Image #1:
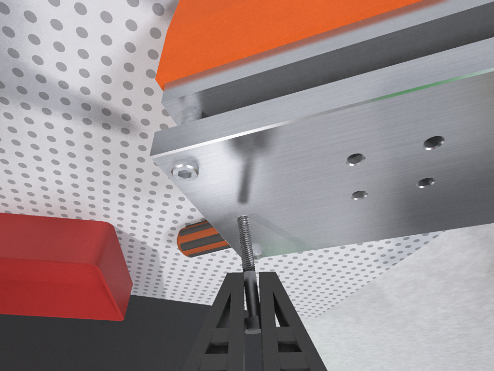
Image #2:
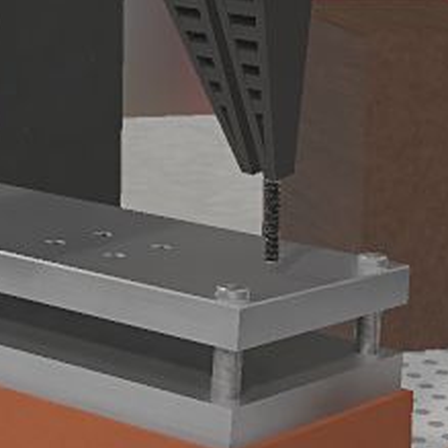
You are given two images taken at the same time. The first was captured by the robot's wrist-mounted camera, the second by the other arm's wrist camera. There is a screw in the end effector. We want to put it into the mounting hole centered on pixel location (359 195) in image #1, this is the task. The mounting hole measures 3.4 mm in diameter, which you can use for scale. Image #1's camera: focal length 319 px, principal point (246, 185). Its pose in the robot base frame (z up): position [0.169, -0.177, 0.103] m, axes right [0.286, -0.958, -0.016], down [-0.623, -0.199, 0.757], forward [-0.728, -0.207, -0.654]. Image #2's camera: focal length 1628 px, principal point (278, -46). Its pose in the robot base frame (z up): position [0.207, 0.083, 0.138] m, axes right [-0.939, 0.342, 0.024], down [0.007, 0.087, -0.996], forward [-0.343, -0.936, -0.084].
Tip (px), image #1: (242, 217)
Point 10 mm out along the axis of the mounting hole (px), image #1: (368, 231)
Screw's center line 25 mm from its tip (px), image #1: (255, 321)
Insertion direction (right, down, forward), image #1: [-0.01, -0.81, 0.58]
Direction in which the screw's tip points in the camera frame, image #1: [-0.11, -0.80, 0.58]
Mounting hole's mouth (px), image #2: (160, 246)
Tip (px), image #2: (271, 261)
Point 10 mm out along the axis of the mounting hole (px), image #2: (164, 196)
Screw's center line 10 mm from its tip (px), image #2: (272, 207)
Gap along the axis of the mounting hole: 2.6 mm
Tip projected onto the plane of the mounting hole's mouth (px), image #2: (270, 275)
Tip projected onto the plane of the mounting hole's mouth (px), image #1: (242, 209)

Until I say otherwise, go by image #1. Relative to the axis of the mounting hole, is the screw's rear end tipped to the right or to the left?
Right

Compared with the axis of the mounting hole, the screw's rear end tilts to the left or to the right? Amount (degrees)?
Right, 6 degrees
